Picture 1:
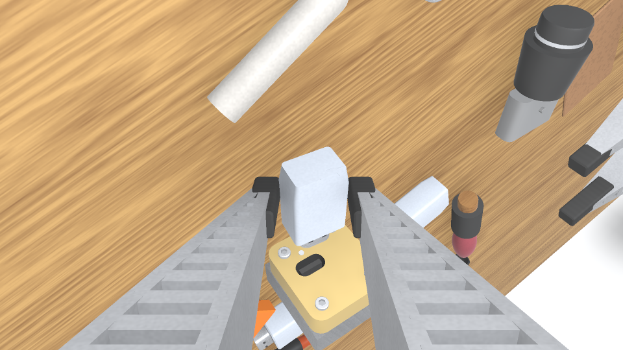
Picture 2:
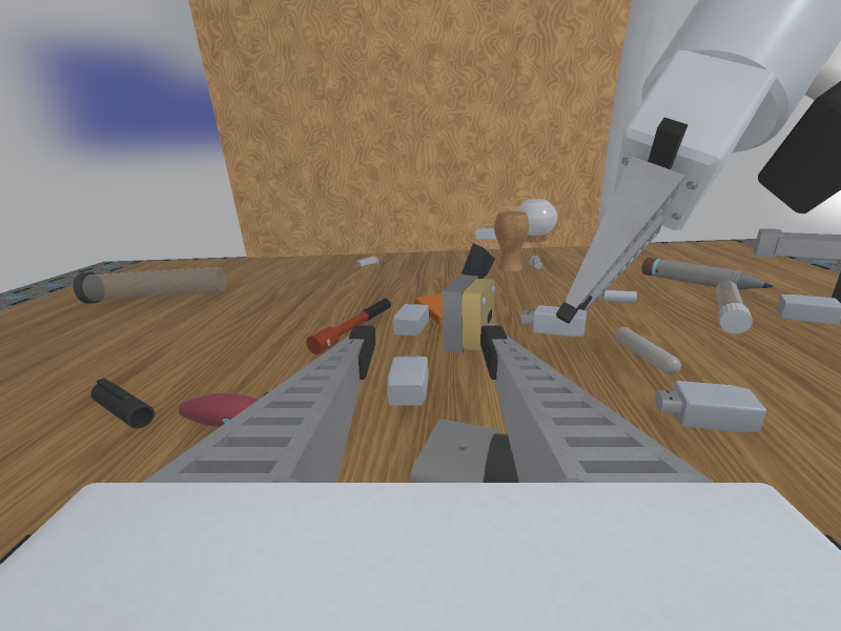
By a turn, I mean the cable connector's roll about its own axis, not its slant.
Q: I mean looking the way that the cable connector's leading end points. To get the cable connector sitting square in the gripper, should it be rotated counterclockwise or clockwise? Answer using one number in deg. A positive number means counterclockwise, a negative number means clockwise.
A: -27.9
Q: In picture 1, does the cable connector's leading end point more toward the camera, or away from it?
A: Away
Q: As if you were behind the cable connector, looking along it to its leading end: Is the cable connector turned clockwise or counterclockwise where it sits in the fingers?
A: Counterclockwise
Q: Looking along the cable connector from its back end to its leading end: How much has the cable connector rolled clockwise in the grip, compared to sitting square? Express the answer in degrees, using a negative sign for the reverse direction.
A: -27.9
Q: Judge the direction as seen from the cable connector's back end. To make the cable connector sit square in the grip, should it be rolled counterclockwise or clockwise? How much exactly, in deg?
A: Clockwise, 27.9 deg
